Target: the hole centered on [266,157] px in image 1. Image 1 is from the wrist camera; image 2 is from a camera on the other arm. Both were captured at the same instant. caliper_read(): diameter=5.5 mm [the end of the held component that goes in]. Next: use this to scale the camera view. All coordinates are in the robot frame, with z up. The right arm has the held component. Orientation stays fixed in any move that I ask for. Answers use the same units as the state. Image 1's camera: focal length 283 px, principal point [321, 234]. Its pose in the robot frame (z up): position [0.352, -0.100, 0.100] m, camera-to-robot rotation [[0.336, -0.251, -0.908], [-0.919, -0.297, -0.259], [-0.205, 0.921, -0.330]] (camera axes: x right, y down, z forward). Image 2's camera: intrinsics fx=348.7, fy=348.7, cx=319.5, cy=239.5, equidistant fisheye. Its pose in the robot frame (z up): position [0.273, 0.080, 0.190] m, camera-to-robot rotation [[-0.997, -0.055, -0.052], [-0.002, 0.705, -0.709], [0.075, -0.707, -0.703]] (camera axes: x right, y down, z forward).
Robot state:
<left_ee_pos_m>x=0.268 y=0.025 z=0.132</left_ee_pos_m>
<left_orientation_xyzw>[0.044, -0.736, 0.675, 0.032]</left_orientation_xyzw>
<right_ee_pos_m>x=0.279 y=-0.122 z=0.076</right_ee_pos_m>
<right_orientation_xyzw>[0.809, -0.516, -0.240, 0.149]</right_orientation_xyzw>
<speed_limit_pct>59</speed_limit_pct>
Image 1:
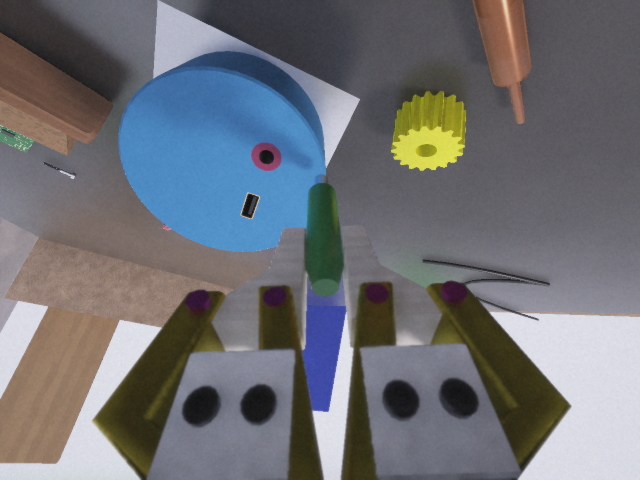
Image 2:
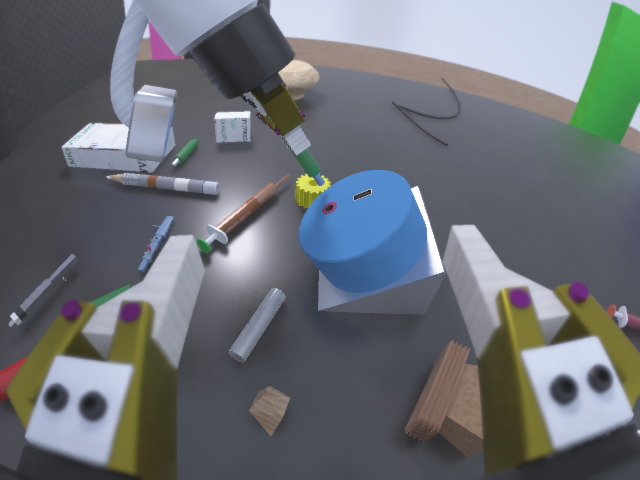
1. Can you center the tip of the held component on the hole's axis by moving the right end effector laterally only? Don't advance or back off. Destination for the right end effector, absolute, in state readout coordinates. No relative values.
x=0.277 y=-0.101 z=0.077
